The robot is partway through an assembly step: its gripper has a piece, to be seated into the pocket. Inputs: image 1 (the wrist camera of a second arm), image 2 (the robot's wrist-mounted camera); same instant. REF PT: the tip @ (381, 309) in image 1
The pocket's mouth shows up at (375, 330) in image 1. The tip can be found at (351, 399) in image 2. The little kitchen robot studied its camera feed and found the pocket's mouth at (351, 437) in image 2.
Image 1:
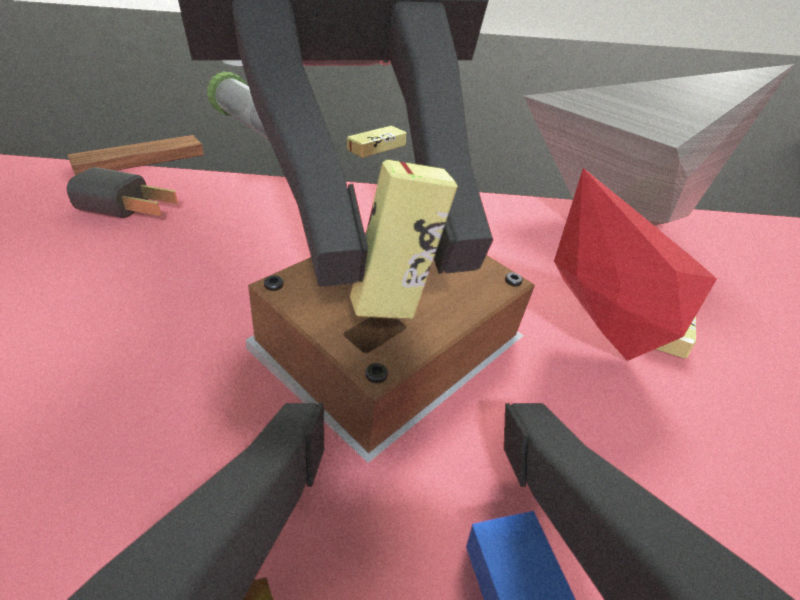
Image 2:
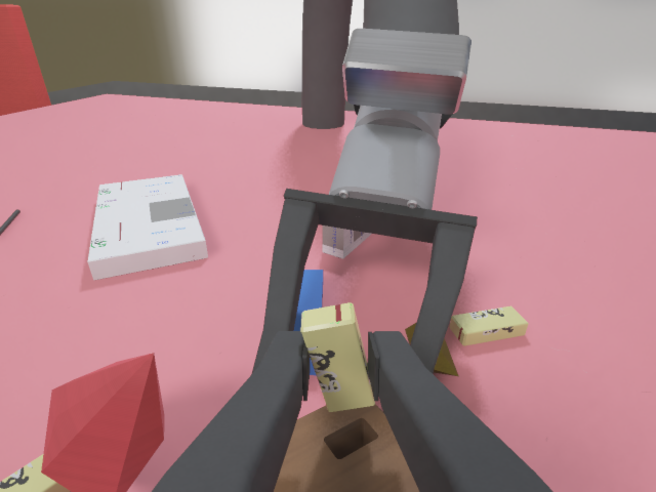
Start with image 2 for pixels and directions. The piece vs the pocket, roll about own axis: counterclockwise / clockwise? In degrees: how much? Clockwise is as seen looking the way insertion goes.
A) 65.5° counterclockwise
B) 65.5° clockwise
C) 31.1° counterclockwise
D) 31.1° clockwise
D
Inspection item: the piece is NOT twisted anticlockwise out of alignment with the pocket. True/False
True
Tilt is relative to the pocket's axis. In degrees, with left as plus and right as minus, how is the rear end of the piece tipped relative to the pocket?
+9.8°
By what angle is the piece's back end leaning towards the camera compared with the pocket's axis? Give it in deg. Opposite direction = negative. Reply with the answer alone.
6.7
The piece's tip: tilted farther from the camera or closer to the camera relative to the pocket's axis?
Farther
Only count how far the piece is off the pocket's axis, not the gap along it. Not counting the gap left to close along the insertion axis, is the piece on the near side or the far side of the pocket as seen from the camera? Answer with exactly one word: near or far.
far
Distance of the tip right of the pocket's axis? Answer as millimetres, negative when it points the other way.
0.4
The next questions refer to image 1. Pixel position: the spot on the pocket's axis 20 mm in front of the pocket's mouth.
(381, 275)
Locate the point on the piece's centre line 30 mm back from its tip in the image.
(411, 202)
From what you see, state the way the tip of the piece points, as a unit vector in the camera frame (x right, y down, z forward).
[-0.25, 0.82, 0.52]
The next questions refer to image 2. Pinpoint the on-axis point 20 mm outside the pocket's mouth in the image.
(349, 392)
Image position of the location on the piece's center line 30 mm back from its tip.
(332, 334)
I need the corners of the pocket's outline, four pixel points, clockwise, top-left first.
(322, 438), (362, 416), (380, 436), (338, 461)
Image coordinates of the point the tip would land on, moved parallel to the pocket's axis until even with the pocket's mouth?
(351, 426)
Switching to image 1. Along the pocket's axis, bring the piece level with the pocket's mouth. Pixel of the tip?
(377, 342)
